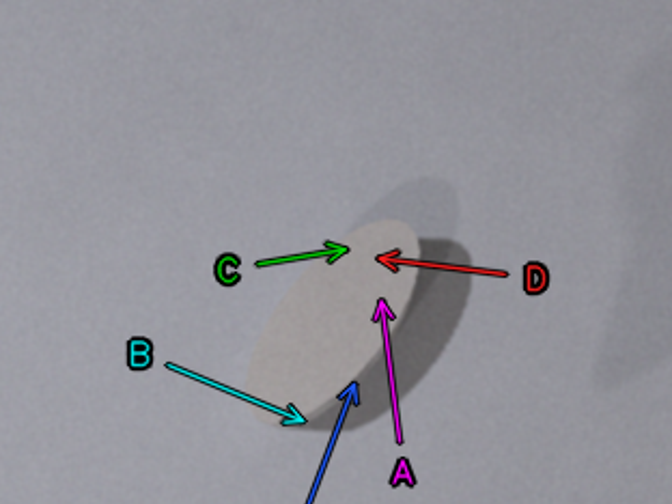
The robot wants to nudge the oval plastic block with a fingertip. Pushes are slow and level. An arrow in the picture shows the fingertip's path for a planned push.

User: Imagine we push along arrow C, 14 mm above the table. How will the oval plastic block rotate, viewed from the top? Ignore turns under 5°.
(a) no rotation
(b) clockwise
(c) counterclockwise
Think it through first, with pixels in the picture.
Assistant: The push goes from (257, 264) to (345, 249).
In the picture, it goes mostly right.
The center of mass is at (335, 324).
The push's line passes above the center of mass.
Pushing right, above the center of mass, turns it clockwise.
Answer: b
